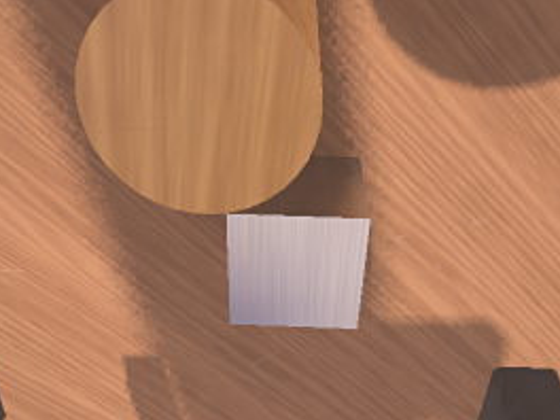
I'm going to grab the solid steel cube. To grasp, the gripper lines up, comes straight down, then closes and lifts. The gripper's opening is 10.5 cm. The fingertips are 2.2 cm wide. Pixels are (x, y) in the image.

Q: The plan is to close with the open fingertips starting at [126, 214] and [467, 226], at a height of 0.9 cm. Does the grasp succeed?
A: Yes
